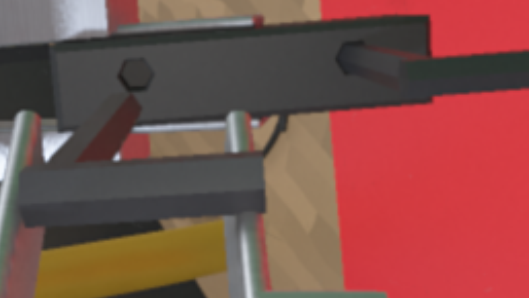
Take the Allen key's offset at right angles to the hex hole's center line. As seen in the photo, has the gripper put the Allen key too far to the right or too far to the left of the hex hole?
It has put it too far to the left.
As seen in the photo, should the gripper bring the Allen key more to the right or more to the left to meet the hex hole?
It should bring it more to the right.
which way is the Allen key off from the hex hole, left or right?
left
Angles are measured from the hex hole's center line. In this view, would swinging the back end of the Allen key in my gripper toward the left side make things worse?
Yes
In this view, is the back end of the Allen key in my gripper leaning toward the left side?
Yes
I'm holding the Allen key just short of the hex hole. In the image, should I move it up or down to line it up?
up
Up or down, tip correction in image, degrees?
Down 2°
